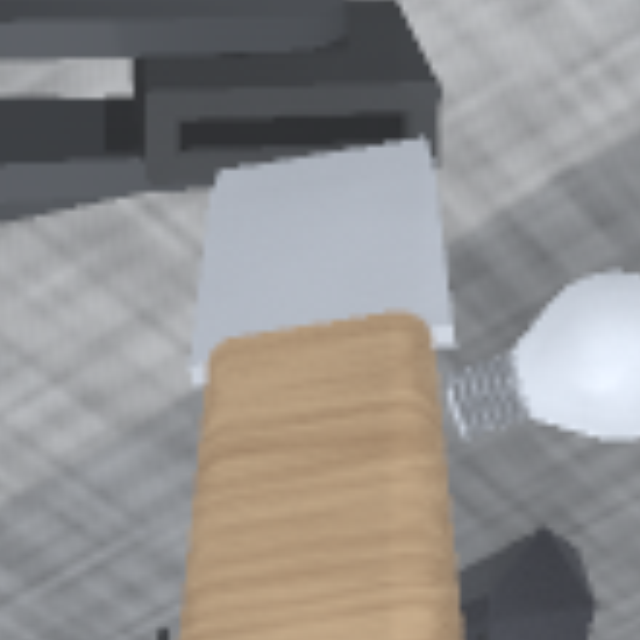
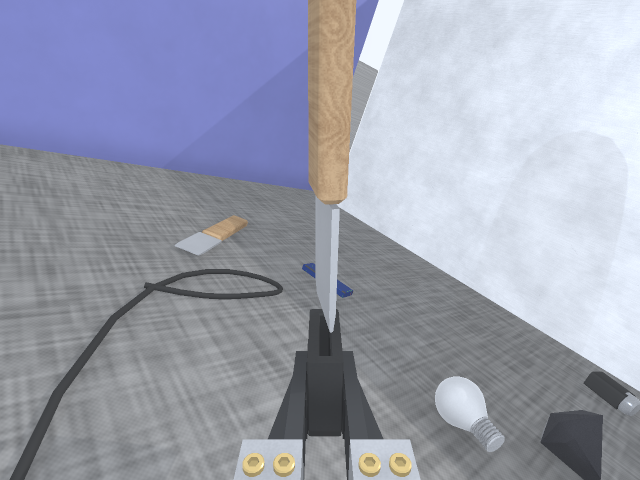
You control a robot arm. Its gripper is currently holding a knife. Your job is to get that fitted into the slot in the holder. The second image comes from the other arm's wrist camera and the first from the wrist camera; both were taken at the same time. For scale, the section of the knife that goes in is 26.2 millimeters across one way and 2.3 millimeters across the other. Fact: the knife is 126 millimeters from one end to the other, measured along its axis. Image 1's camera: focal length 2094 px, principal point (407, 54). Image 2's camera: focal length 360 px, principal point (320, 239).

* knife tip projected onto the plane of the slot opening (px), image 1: (314, 131)
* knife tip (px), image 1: (323, 158)
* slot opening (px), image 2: (324, 332)
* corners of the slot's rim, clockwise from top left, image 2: (319, 314), (328, 314), (330, 354), (319, 354)
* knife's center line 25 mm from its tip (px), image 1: (322, 253)
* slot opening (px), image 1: (294, 133)
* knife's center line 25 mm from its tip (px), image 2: (325, 253)
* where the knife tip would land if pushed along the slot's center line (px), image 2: (324, 329)
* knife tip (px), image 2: (324, 310)
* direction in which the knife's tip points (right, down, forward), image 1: [-0.04, -0.37, 0.93]
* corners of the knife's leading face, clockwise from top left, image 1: (219, 170), (425, 137), (427, 145), (221, 179)
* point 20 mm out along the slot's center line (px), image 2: (324, 285)
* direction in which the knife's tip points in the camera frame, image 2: [-0.01, 0.90, 0.44]
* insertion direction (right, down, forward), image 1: [-0.18, -0.36, 0.92]
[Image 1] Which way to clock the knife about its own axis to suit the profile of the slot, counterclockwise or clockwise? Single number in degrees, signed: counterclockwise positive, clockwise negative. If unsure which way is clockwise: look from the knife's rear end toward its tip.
-11
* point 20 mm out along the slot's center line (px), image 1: (316, 201)
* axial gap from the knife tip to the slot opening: 8.2 mm
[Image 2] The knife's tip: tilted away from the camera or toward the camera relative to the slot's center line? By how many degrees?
away, 8°
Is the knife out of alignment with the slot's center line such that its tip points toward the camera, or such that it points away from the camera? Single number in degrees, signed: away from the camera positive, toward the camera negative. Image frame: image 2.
8
